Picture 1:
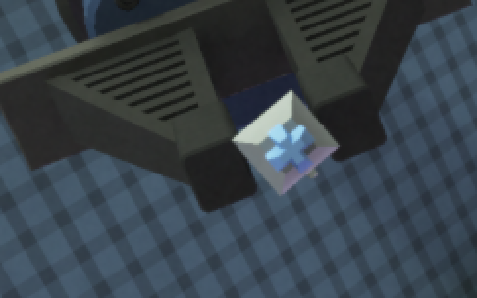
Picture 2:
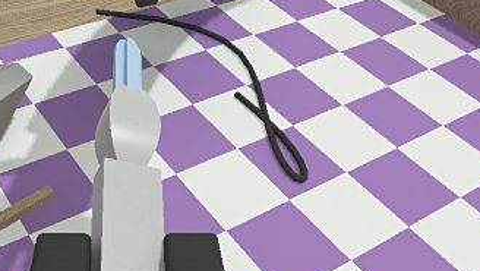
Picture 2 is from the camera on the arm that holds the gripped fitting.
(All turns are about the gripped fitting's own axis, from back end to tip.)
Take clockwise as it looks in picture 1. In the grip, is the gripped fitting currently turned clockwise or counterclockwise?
Counterclockwise
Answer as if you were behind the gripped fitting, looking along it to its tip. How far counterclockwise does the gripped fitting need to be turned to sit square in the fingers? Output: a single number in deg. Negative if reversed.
19
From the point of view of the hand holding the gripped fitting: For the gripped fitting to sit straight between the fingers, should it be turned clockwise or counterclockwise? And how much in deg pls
Counterclockwise, 19°
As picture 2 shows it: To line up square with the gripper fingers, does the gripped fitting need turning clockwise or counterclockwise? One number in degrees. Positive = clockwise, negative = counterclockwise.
-19
